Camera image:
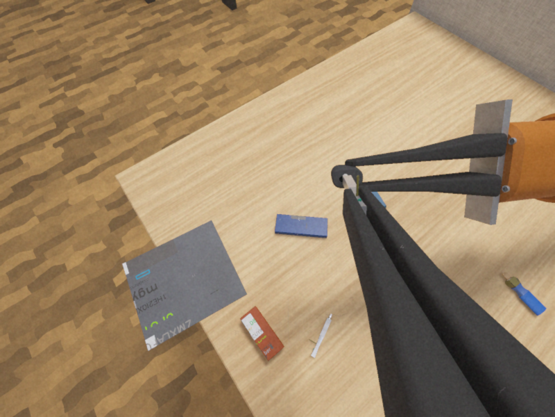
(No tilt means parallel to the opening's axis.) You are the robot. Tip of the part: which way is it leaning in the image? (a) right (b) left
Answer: b
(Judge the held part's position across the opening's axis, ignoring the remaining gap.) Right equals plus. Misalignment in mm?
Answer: 1.8 mm
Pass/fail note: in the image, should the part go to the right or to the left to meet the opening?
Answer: To the left
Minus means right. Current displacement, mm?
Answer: -1.8 mm
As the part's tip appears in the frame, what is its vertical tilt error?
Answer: Tip tilted up
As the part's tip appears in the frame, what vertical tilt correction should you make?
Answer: Tip tilted down
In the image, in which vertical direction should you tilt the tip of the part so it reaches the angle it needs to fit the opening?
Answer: Down
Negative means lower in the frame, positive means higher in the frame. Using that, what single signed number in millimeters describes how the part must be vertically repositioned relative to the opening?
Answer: -1.9 mm
